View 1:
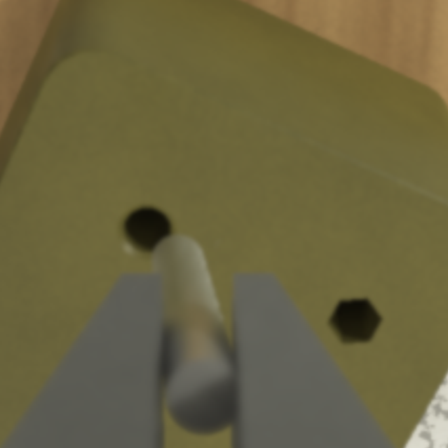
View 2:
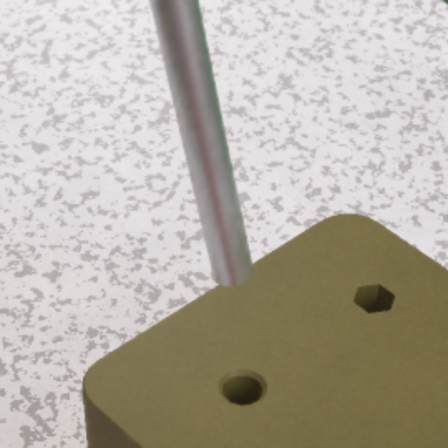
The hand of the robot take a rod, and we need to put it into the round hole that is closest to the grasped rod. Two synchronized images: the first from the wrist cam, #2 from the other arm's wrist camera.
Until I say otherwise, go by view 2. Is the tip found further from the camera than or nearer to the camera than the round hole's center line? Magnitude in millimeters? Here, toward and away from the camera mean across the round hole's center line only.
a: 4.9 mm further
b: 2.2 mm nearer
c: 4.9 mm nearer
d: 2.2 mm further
a
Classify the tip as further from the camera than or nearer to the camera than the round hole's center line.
Further
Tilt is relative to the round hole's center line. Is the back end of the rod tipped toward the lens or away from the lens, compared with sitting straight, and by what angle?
Away from the lens, 7.1°
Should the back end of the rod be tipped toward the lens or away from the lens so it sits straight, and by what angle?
Toward the lens, 7.1°
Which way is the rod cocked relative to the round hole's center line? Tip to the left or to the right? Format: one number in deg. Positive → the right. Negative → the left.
+12.3
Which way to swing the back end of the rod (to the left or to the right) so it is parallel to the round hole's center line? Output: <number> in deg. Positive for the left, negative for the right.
-12.3
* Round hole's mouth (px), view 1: [147, 231]
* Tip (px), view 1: [177, 260]
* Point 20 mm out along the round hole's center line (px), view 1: [142, 298]
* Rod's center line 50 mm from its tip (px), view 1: [195, 348]
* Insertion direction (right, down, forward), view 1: [0.00, -0.40, 0.92]
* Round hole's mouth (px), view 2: [242, 387]
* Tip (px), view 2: [233, 273]
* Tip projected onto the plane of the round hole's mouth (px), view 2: [229, 362]
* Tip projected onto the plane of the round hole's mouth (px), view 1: [179, 203]
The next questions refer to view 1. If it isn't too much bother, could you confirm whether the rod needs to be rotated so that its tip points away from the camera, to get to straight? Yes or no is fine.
No
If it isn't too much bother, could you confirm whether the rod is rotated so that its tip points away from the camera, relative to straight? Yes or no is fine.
Yes
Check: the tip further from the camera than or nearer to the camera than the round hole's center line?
Nearer
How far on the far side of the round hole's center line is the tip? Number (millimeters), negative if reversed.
-3.9
